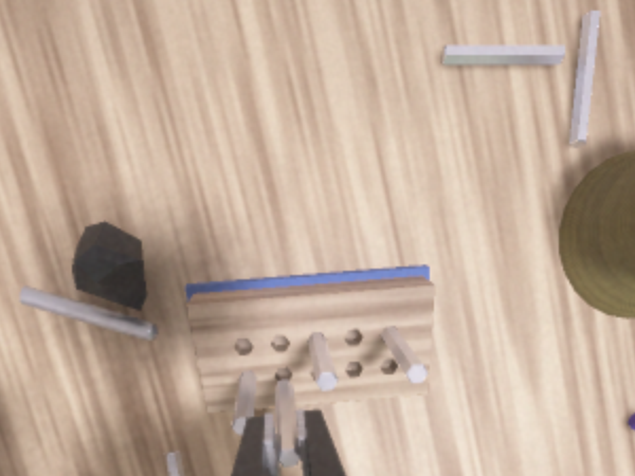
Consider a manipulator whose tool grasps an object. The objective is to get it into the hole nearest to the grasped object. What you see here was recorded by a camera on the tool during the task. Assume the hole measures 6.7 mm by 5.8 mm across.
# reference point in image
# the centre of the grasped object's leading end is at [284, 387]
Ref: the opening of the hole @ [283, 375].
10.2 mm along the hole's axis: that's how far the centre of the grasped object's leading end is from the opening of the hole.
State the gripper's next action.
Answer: Twist the object 2° clockwise, as seen from its rear end. Then guide it straight in.
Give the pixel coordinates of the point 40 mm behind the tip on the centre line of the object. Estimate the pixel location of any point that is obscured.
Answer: [288, 451]
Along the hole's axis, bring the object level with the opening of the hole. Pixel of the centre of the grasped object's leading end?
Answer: [283, 375]
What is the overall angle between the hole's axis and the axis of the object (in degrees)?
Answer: 2°
